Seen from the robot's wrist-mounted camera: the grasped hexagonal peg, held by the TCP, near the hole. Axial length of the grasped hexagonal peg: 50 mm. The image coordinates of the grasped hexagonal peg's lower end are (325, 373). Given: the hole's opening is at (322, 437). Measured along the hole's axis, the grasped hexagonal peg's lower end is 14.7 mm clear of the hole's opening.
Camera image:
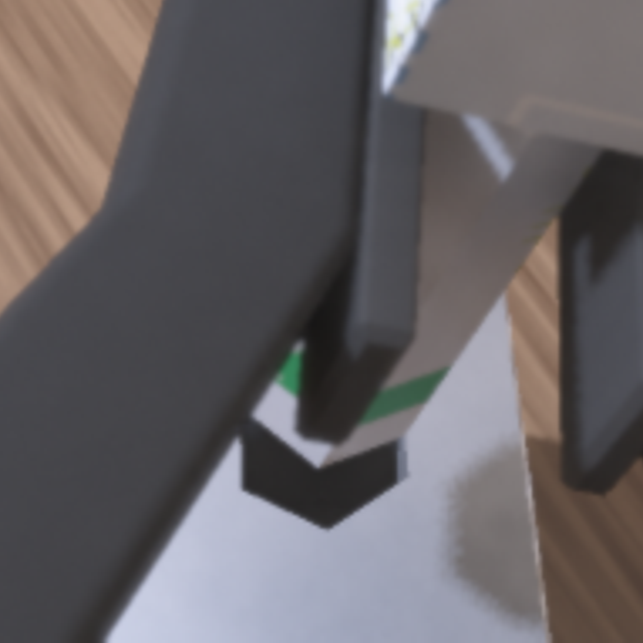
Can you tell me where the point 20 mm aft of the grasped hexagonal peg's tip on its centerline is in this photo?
(443, 180)
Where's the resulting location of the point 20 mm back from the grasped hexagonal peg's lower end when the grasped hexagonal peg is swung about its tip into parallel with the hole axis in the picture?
(324, 174)
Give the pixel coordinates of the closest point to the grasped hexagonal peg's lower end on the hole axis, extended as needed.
(321, 317)
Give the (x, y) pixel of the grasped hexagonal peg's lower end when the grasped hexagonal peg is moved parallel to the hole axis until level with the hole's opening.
(326, 491)
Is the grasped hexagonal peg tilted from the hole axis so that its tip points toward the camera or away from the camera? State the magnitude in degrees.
0°
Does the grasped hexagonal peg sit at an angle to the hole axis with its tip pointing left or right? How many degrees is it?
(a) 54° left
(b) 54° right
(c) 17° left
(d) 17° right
c
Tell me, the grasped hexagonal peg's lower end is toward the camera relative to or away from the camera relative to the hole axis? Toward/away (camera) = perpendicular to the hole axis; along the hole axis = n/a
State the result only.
toward
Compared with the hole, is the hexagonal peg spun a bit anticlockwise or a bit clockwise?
clockwise
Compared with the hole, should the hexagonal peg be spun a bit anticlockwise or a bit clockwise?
anticlockwise
